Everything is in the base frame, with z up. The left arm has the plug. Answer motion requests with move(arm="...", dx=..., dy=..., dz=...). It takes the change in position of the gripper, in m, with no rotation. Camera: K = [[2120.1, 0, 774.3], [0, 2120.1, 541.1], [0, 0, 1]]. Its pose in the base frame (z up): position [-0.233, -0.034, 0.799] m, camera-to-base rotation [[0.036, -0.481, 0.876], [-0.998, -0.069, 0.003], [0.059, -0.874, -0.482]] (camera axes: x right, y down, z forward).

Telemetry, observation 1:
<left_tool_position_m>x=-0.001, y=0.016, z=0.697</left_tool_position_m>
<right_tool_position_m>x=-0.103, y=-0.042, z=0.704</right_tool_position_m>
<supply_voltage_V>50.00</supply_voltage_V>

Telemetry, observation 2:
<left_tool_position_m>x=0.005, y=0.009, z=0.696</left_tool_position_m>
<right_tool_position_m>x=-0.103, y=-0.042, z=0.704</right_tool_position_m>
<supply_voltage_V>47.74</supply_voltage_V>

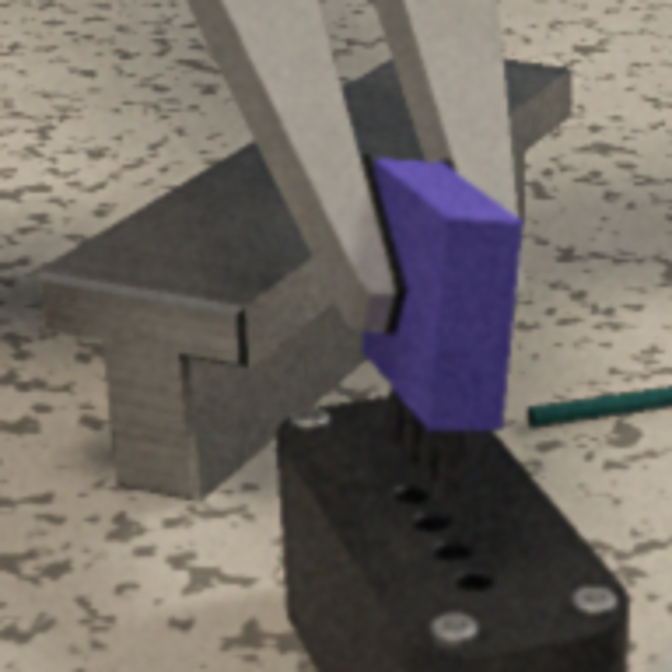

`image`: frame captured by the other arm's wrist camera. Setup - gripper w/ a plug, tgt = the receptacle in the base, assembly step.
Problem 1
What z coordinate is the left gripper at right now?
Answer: 0.696
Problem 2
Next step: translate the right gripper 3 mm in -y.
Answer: move(arm="right", dx=0.000, dy=-0.003, dz=0.000)
